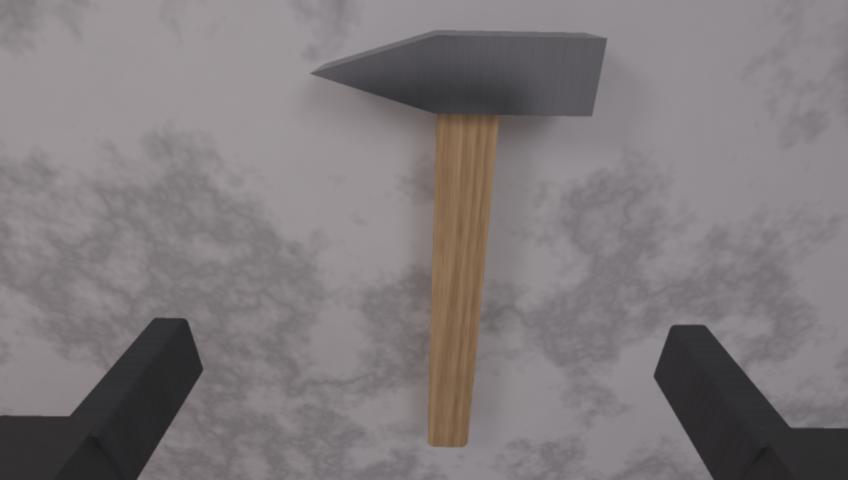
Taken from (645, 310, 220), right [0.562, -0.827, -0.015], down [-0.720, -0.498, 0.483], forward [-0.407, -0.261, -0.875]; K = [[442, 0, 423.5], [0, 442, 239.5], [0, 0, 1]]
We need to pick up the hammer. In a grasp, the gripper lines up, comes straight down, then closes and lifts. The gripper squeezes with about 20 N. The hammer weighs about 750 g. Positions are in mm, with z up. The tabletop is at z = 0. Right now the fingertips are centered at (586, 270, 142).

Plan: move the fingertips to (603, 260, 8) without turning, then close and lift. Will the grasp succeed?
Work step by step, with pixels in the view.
Open fingertips: (356, 142) and (576, 144)
Their height above the table: 8 mm
Way in: clear.
The fingers overlap it by 15 mm from their tips.
Width at the pads: 26 mm
Once gripped, the pads press on it head-on.
Weight: about 750 g
Center of mass: (475, 105), 20 mm horizontally from the middle of where it's gripped
The pads can hold that.
Answer: Yes.

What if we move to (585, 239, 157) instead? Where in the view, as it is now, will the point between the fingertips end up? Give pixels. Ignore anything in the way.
(540, 455)

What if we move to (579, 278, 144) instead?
(382, 356)

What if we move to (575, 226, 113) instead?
(521, 364)

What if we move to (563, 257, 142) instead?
(419, 421)

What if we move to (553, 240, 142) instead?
(449, 467)

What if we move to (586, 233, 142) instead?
(547, 411)

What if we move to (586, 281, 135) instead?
(390, 308)

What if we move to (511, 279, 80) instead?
(308, 345)
